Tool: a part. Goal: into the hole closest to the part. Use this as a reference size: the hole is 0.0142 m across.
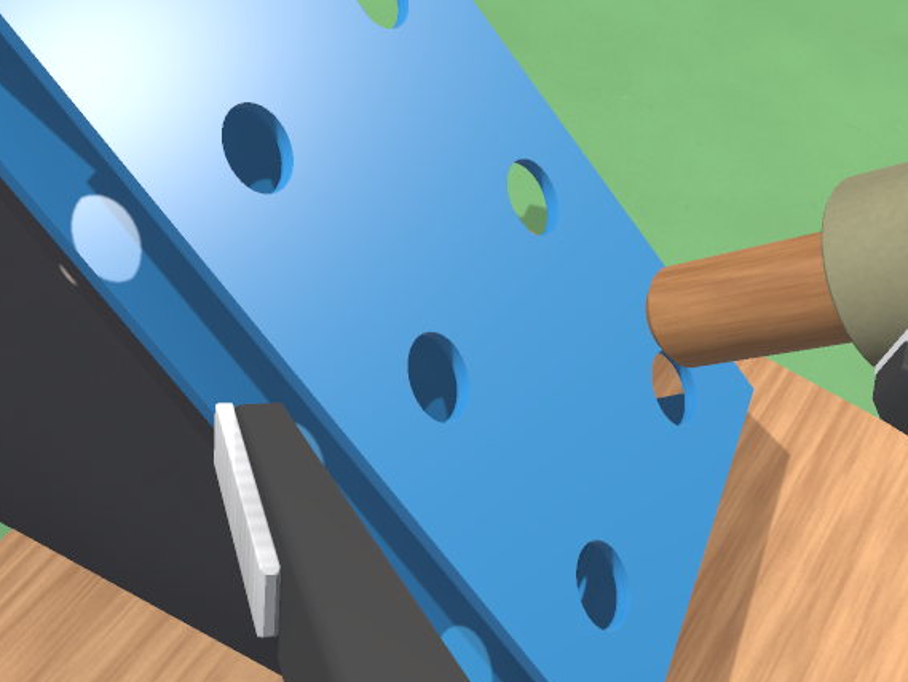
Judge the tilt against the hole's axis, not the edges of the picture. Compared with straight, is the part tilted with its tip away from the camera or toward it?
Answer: It's tilted with its tip away from the camera.

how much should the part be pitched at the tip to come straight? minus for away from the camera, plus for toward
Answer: +4°

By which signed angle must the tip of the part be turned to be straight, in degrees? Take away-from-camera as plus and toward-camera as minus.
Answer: -4°

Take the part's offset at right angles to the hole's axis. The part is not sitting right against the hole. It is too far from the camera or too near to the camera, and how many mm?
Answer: Too far from the camera, by 0.6 mm.

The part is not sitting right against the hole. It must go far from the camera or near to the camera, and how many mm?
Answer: Near to the camera, by 0.6 mm.

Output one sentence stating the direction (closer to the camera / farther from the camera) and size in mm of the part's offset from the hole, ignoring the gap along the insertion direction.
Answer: The part is 0.6 mm farther from the camera.

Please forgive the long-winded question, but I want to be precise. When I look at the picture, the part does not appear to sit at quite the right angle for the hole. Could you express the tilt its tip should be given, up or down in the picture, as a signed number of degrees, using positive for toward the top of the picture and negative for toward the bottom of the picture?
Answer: -2°

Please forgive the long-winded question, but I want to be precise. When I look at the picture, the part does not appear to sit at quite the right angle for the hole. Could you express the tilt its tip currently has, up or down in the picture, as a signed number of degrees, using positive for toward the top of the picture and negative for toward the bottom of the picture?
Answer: +2°

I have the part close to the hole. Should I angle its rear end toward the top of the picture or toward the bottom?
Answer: Top
